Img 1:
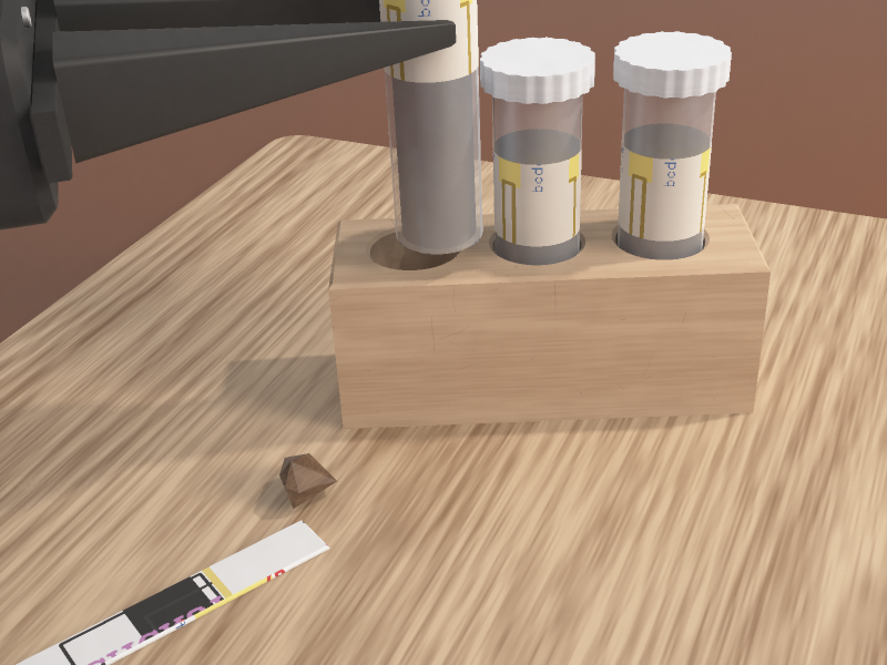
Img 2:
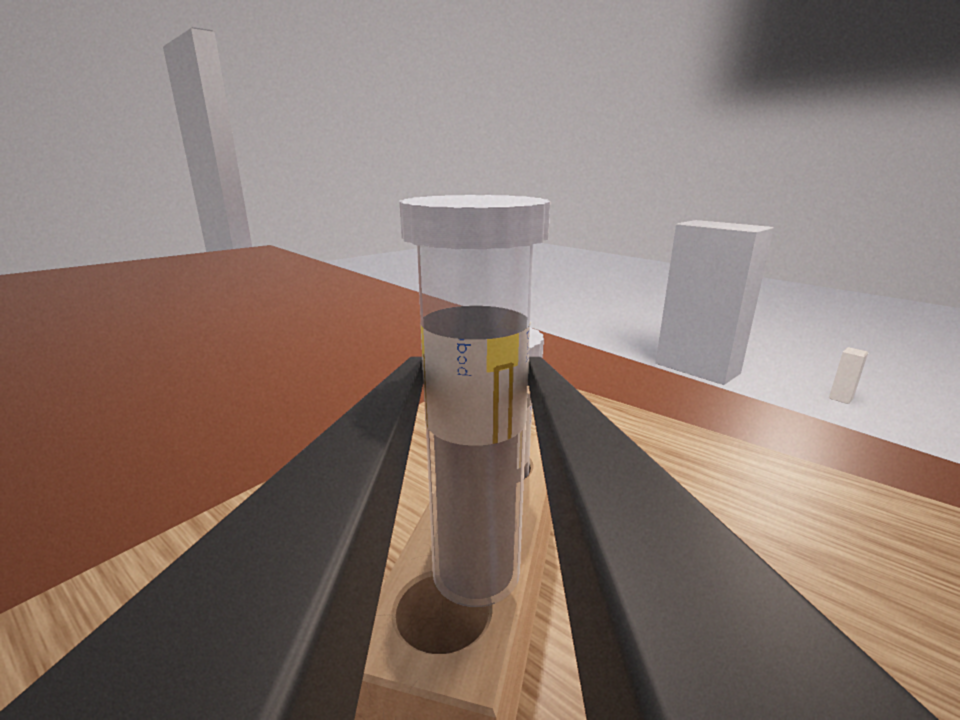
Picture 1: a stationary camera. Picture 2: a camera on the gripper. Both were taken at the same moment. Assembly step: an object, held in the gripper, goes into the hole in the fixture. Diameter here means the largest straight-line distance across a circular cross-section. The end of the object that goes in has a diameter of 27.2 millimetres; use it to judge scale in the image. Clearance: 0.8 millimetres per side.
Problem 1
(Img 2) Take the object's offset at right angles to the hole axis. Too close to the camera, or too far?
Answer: Too far.
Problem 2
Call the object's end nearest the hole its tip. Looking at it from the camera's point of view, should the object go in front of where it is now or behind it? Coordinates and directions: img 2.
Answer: front
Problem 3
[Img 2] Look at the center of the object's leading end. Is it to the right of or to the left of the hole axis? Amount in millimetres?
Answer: right, 10.8 mm
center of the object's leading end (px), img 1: (439, 235)
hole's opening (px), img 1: (414, 246)
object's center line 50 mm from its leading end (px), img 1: (432, 83)
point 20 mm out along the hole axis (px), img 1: (410, 190)
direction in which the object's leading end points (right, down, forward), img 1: [0.04, 0.84, 0.54]
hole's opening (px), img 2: (442, 608)
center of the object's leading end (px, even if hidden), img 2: (476, 572)
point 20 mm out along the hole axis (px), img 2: (440, 558)
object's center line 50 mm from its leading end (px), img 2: (475, 435)
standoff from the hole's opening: 8.3 mm
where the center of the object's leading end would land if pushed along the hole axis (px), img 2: (476, 592)
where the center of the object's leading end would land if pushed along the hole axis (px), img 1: (440, 258)
